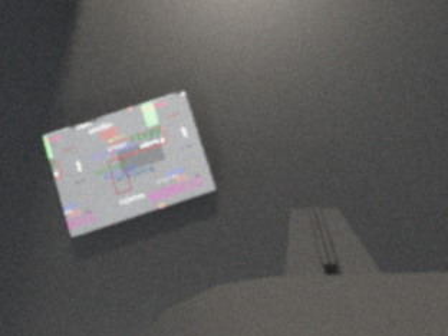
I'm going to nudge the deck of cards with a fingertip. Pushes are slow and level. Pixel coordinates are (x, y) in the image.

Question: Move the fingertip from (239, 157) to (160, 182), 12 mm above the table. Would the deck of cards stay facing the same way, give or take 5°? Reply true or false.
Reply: false
